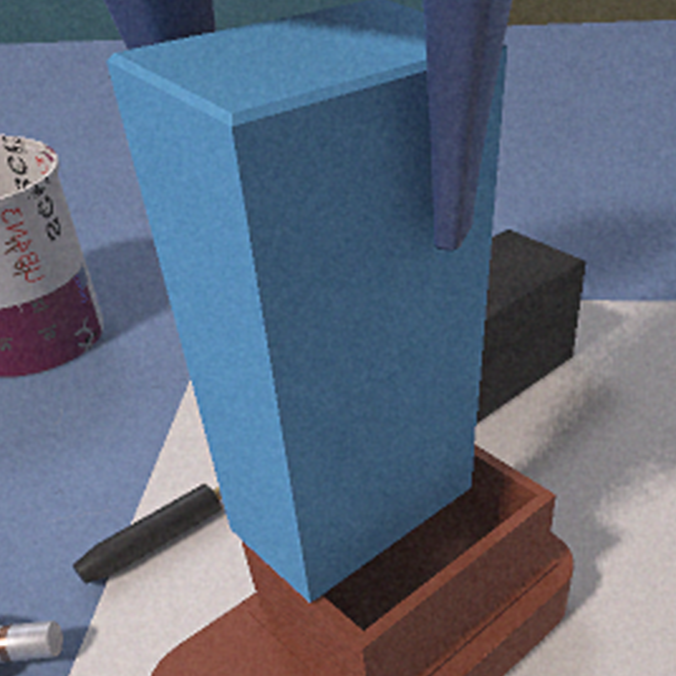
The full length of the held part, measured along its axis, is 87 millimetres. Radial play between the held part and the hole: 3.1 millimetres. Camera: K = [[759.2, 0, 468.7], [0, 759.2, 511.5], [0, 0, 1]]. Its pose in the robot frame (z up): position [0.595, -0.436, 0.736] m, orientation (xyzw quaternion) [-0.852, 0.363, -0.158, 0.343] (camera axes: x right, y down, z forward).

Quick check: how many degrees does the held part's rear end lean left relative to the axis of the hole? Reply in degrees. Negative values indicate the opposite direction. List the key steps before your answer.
Tip at [355, 510]
50 mm back along its center line: [339, 302]
If it were straight, that would be at [329, 297]
The difference has a component of 9.7 px right
At about 6.18 px/mm, that's 9.7 / 6.18 = 1.6 mm
Its rear end leans asin(1.6 / 50) = 2° that way, so its tip points left
Answer: -2
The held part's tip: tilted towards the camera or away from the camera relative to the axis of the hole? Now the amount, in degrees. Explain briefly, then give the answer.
If it were straight, the held part would be seen about 45° from end-on
It's seen about 43° from end-on
Its rear end leans 45 - 43 = 2° towards the camera, so its tip points away from the camera
Answer: Away, 2 degrees
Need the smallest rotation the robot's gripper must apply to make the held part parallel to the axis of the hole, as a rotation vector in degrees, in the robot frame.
[-3, 0, 0]
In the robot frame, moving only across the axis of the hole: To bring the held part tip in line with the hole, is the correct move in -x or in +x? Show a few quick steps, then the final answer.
Move right ≈ 10.1 mm, along [0.79, -0.62, 0.00]
Move away from the camera ≈ -2.7 mm, along [0.62, 0.79, 0.00]
x: 10.1 × 0.79 + -2.7 × 0.62 = 6.3 mm
Answer: +x
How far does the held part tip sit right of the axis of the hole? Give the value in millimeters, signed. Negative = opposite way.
-10.1
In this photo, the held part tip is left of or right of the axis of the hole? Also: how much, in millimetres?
Left, 10.1 mm
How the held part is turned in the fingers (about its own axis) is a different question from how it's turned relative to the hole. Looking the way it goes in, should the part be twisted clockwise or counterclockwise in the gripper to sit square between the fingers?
It should be twisted counterclockwise in the gripper.
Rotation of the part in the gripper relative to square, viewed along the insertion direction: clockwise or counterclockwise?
Clockwise
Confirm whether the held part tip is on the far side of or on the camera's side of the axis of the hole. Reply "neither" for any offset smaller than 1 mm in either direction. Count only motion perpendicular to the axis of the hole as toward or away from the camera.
Far side
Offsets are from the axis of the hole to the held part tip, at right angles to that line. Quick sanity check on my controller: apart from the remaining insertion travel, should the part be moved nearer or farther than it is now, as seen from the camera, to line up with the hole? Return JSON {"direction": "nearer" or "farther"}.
{"direction": "nearer"}
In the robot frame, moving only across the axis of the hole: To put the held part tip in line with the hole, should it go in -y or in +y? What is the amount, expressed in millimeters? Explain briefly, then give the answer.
Move right ≈ 10.1 mm, along [0.79, -0.62, 0.00]
Move away from the camera ≈ -2.7 mm, along [0.62, 0.79, 0.00]
y: 10.1 × -0.62 + -2.7 × 0.79 = -8.4 mm
Answer: -y, 8.4 mm
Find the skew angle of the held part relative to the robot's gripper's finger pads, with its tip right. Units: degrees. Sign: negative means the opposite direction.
-2
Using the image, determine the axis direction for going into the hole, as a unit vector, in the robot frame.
[0.00, 0.00, -1.00]
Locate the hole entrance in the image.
[404, 517]
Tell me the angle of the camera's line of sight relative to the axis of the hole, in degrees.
44 degrees
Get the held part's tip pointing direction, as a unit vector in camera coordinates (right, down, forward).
[-0.06, 0.68, 0.73]
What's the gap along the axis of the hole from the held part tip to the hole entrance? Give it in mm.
0.8 mm
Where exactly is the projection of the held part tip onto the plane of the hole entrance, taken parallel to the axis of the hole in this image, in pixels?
[355, 513]
